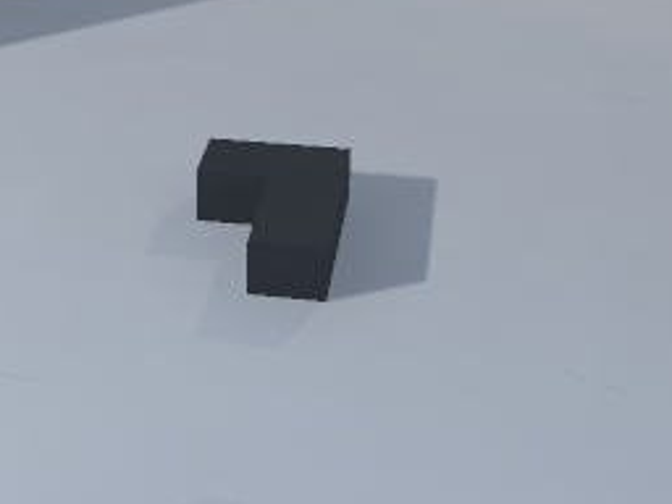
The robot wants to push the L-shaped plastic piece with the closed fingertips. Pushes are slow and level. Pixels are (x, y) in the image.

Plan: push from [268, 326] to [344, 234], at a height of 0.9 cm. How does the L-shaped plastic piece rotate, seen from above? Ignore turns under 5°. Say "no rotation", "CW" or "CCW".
CCW
